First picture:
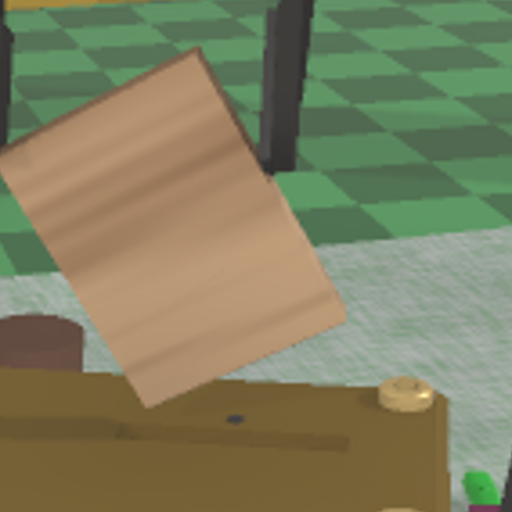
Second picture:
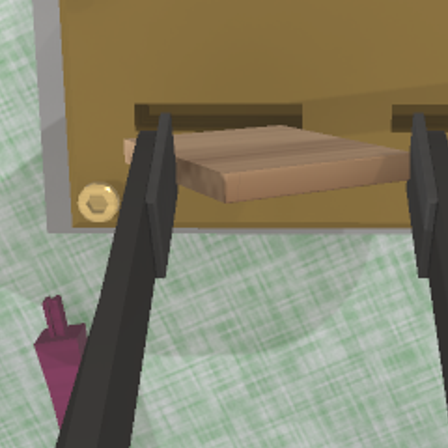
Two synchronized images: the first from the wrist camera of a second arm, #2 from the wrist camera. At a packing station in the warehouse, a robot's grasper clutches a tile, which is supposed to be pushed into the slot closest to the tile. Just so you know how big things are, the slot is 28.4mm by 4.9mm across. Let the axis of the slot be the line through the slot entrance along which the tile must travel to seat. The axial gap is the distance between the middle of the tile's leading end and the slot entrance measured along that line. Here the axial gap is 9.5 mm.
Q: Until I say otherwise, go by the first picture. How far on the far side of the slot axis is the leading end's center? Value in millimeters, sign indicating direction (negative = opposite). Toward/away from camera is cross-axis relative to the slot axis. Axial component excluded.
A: 2

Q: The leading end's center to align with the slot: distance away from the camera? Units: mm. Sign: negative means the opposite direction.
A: -2

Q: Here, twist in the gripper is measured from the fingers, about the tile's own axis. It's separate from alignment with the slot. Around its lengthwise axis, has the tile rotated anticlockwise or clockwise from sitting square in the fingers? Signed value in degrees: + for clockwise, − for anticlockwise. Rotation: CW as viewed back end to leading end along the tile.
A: -1

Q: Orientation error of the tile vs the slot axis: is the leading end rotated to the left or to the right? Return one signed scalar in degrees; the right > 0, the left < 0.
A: 29
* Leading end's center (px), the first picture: (245, 360)
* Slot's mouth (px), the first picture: (231, 437)
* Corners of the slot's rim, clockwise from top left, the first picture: (120, 422), (349, 436), (348, 452), (114, 438)
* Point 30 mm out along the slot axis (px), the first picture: (239, 205)
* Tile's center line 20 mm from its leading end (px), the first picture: (166, 227)
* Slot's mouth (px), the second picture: (218, 117)
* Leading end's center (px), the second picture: (205, 142)
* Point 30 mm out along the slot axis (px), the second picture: (199, 161)
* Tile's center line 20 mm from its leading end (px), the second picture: (261, 159)
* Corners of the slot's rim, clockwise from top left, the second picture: (133, 103), (302, 103), (302, 132), (135, 131)
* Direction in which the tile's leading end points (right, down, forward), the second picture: [-0.48, -0.12, 0.87]
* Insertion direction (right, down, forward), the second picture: [0.01, -0.24, 0.97]
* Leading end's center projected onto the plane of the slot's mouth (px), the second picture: (211, 130)
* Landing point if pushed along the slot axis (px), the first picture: (243, 431)

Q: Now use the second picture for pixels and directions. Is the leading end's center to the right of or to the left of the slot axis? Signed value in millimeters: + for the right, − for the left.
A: -1
